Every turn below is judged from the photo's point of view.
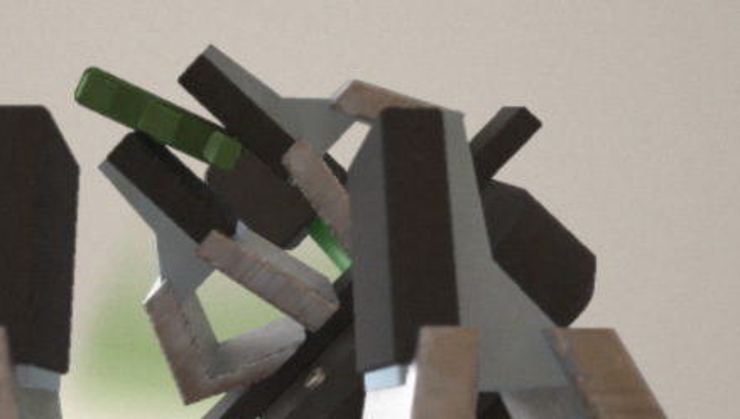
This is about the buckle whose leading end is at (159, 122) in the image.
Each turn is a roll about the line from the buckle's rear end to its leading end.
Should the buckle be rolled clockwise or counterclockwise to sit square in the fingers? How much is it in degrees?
clockwise, 18°
